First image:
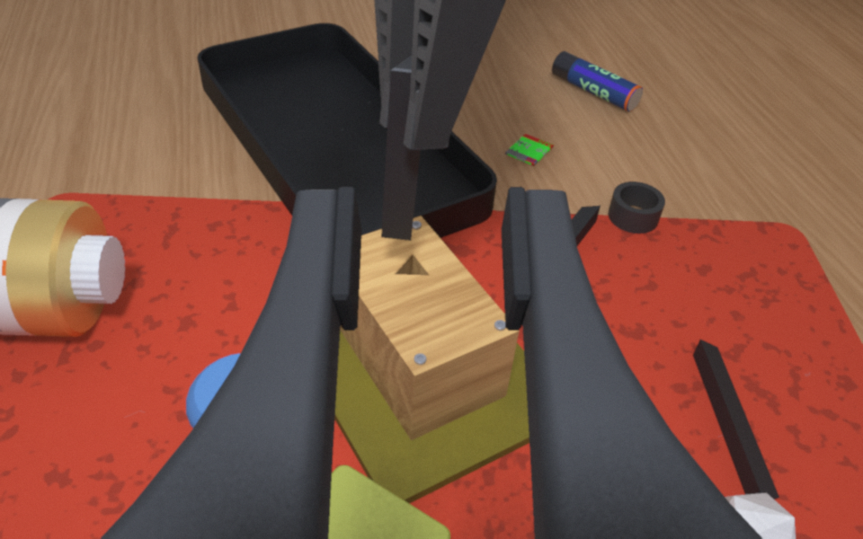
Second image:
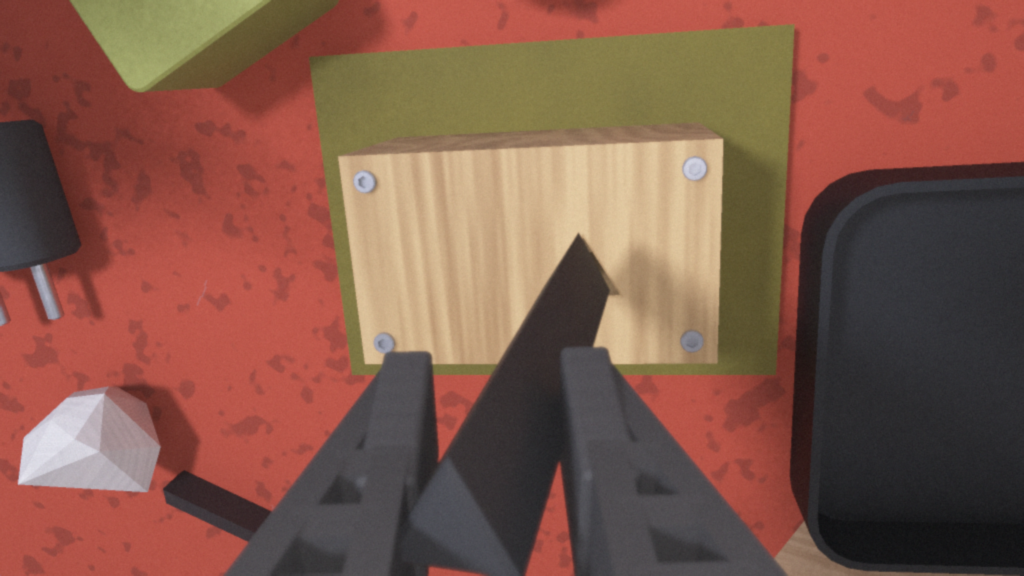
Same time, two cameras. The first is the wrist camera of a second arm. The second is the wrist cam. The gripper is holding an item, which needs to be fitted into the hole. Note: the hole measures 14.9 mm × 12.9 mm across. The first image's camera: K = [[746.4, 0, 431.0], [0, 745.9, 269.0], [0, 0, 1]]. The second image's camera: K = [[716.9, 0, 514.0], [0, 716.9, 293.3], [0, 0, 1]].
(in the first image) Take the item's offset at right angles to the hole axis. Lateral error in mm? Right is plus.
-7 mm
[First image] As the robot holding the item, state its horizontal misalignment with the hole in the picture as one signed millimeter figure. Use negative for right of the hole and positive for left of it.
+7 mm
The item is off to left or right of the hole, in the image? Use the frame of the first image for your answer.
Left
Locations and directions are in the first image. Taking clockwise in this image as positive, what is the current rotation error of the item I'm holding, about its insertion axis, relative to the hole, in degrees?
+3.6°
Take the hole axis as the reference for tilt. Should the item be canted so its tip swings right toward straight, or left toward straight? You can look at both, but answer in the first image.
Right
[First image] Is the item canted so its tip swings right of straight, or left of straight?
Left
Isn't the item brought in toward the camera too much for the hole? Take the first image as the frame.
Yes
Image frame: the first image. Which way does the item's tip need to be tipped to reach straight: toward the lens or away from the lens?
Toward the lens, by 3.9°.
